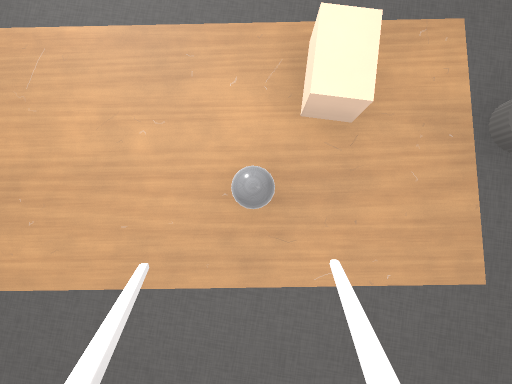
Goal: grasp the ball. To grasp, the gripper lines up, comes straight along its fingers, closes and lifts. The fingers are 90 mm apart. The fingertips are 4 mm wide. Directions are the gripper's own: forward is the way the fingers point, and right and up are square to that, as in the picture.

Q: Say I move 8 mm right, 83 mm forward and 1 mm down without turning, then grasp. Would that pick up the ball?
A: Yes.
